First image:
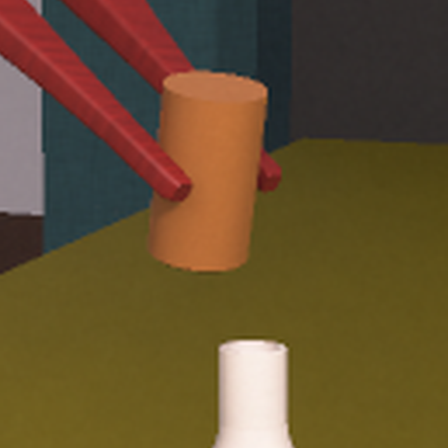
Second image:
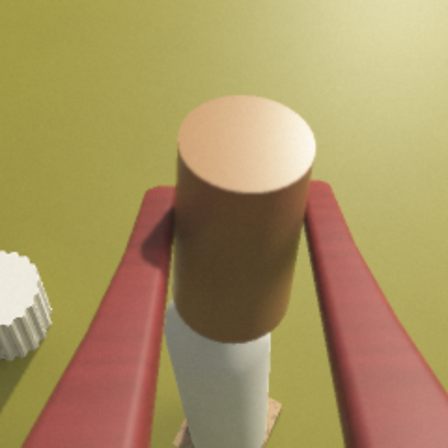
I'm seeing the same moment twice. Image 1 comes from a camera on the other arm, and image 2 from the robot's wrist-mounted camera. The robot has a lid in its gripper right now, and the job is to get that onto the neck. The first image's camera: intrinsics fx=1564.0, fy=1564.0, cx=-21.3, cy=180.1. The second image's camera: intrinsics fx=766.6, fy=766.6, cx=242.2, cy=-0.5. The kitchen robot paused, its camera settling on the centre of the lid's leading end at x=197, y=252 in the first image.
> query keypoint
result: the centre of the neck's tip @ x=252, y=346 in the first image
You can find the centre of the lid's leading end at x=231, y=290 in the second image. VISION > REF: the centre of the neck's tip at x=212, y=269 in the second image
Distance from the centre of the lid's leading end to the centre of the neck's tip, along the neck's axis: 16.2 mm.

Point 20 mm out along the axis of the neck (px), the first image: x=251, y=234
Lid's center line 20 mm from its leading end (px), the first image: x=208, y=147
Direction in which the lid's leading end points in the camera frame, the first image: [-0.05, 0.94, 0.35]
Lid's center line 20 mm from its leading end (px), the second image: x=240, y=200
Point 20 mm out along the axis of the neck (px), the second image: x=206, y=219
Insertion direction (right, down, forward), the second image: [0.01, 0.66, 0.75]
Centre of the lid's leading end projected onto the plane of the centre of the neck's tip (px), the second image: x=233, y=327
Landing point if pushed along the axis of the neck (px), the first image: x=198, y=341

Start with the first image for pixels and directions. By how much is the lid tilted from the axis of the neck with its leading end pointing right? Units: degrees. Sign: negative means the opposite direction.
-7

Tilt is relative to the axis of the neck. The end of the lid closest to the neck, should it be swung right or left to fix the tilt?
It should be swung right.

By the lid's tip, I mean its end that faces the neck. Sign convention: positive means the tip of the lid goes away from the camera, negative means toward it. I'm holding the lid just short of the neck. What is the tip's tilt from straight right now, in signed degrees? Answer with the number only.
15

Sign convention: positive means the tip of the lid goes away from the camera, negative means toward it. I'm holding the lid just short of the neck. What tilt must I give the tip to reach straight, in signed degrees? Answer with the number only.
-15

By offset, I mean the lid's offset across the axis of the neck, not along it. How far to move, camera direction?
4.6 mm toward the camera.

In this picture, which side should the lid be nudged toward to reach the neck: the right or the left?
It should be nudged toward the right.

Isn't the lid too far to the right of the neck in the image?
No
